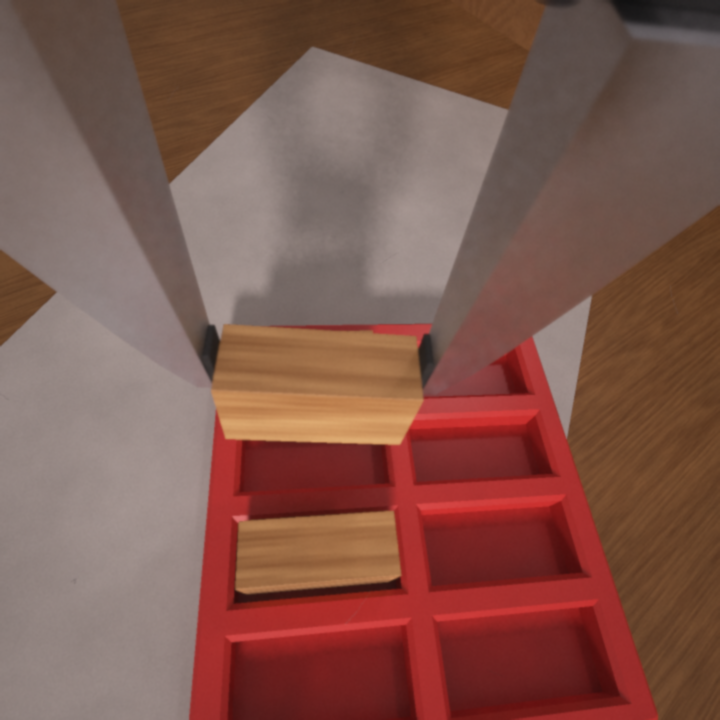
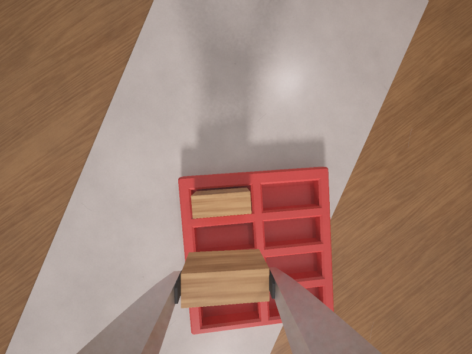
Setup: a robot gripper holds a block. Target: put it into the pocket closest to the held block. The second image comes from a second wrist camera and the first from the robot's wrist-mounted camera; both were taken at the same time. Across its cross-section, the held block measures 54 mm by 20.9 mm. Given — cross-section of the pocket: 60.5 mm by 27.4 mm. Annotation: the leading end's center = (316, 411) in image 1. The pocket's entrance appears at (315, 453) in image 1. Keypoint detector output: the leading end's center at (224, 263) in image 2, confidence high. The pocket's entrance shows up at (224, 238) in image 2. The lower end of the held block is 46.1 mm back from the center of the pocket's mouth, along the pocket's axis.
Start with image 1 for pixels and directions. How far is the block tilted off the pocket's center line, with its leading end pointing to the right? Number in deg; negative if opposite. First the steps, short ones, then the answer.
Leading end at (316, 411)
30 mm back along its center line: (321, 362)
If it were straight, that would be at (317, 366)
The difference has a component of 4.2 px to the right
At about 3.76 px/mm, that's 4.2 / 3.76 = 1.1 mm
Its tail end leans asin(1.1 / 30) = 2° that way, so its leading end points to the left
Answer: -2

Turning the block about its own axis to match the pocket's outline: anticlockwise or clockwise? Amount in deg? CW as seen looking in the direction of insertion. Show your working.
Across its leading end, its midline runs from (230, 408) to (397, 415)
Matched to the pocket, that would run from (230, 413) to (397, 410)
So it's rolled about 4° clockwise
Answer: anticlockwise, 4 degrees

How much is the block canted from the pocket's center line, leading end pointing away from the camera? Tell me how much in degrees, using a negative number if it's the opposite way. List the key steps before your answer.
Leading end at (316, 411)
30 mm back along its center line: (321, 362)
If it were straight, that would be at (317, 366)
The difference has a component of 4.5 px further from the camera
At about 3.25 px/mm, that's 4.5 / 3.25 = 1.4 mm
Its tail end leans asin(1.4 / 30) = 3° that way, so its leading end points nearer to the camera
Answer: -3
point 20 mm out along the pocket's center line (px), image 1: (315, 436)
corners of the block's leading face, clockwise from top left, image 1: (235, 379), (395, 387), (399, 444), (225, 439)
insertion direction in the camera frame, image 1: [-0.10, 0.50, 0.86]
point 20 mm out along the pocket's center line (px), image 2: (224, 247)
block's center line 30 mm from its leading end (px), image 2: (226, 287)
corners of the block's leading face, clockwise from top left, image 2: (188, 252), (258, 248), (258, 275), (188, 279)
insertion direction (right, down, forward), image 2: [-0.08, -0.05, 1.00]
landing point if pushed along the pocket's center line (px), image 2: (224, 240)
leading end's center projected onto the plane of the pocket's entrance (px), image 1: (314, 456)

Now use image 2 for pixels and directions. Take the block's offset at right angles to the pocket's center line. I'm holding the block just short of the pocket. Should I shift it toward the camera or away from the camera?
I should shift it toward the camera.

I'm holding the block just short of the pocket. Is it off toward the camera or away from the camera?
It's off away from the camera.
